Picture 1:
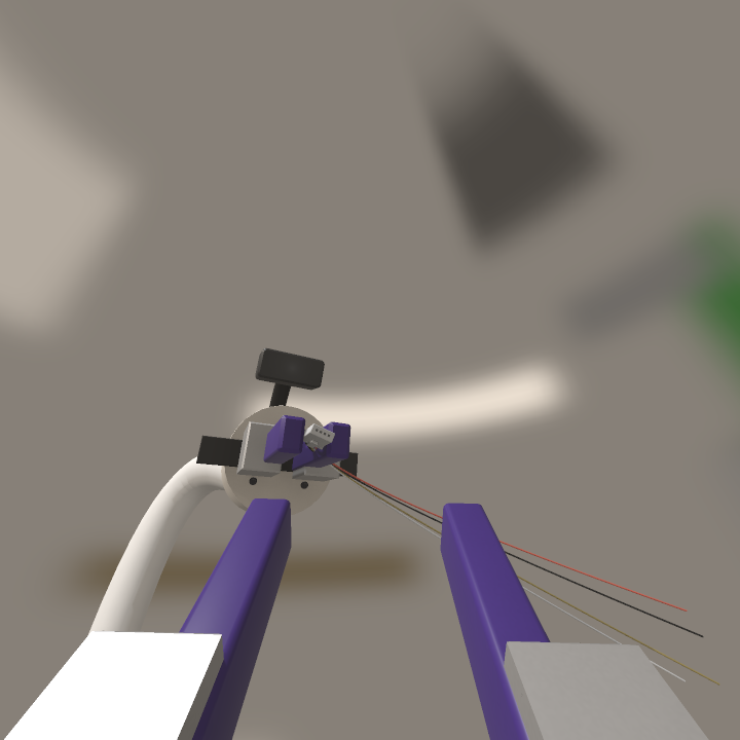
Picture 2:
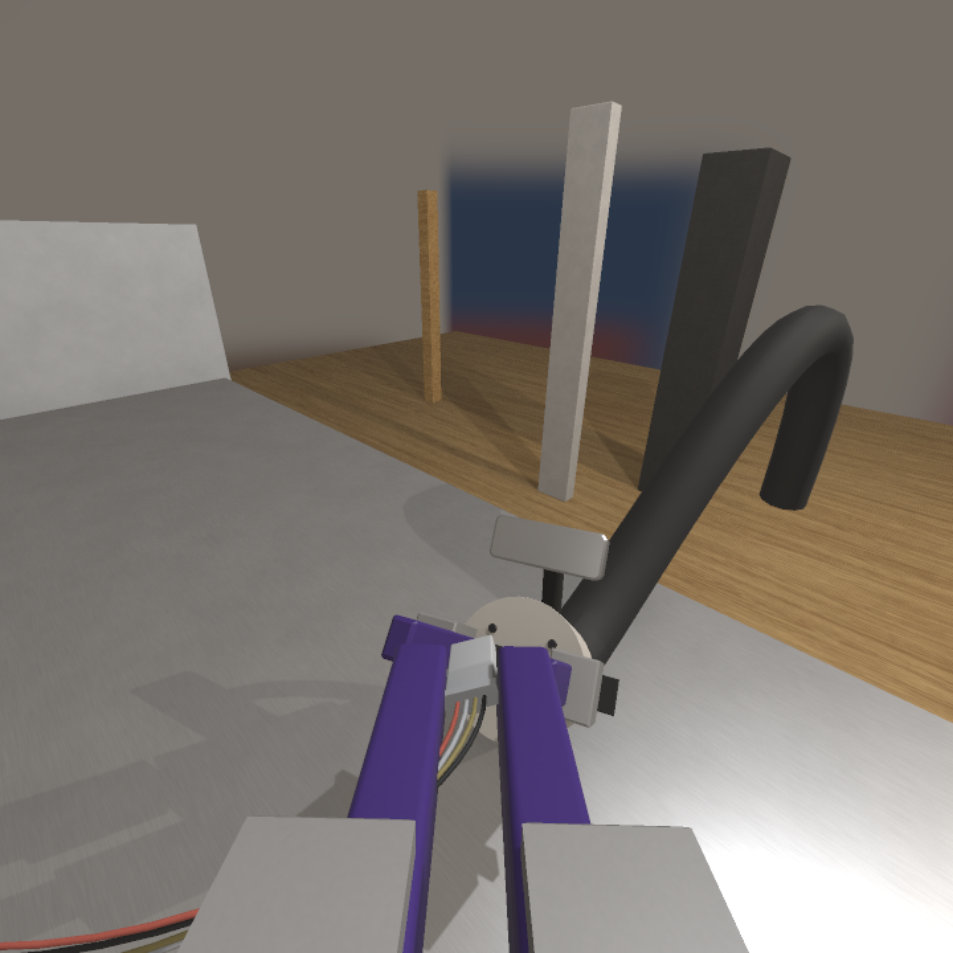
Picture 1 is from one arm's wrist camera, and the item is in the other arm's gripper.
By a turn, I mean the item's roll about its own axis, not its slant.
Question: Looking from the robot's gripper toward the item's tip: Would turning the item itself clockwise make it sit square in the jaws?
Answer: Yes
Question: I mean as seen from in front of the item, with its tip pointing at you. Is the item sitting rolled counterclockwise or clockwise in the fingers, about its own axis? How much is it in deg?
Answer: 18° clockwise
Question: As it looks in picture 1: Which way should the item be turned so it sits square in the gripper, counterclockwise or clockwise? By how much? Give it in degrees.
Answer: 18° counterclockwise
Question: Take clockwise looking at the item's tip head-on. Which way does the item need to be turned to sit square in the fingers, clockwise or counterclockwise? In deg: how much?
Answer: 18° counterclockwise
